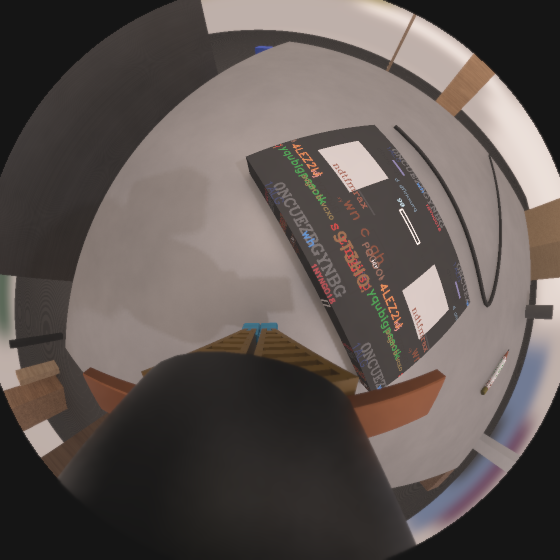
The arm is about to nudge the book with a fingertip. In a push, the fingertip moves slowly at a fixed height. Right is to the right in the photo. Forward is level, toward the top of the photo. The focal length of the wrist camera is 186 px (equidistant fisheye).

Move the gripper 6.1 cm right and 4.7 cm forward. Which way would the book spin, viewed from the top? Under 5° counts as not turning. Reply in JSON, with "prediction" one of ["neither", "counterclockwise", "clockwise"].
{"prediction": "neither"}

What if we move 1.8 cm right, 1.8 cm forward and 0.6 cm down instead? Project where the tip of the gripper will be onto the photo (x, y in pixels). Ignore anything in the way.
[289, 299]
